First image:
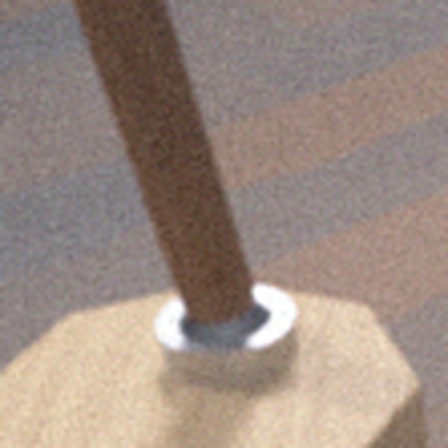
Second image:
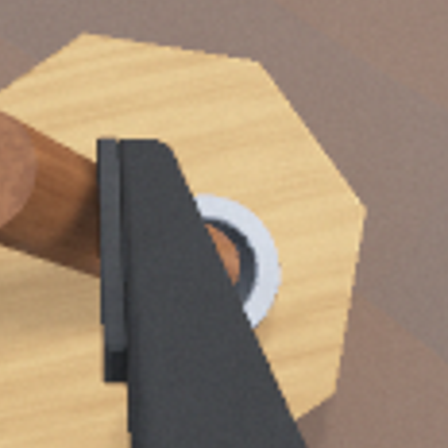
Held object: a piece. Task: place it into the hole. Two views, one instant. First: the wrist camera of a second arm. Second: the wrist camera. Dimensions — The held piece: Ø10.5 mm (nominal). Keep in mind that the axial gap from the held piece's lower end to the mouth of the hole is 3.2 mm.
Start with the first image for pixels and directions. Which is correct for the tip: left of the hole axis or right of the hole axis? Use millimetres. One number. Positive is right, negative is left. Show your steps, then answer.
Tip at (219, 300), hole at (225, 318)
Gap along the axis ≈ 3.2 mm
Pushed straight in, it lands at (223, 320)
Its miss has a component of 1.9 px left
Scale that way ≈ 7.28 px/mm
Offset = 1.9 / 7.28 = 0.3 mm
Answer: -0.3
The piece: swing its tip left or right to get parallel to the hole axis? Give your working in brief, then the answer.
Tip at (219, 300)
30 mm back along its center line: (156, 110)
If it were straight, that would be at (178, 89)
The difference has a component of 25.9 px left
At about 8.14 px/mm, that's 25.9 / 8.14 = 3.2 mm
Its top leans asin(3.2 / 30) = 6° that way, so its tip points right
Answer: left
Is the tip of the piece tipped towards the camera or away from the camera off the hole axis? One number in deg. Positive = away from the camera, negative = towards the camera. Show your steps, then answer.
If it were straight, the piece would be seen about 62° from end-on
It's seen about 53° from end-on
Its top leans 62 - 53 = 9° towards the camera, so its tip points away from the camera
Answer: 9
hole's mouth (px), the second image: (204, 269)
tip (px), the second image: (197, 267)
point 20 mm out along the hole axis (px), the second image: (194, 256)
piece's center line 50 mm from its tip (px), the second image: (71, 211)
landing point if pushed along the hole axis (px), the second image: (199, 269)
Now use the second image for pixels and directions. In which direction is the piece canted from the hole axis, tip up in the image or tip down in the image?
down
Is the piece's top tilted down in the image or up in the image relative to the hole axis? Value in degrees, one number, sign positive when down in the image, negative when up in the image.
-2
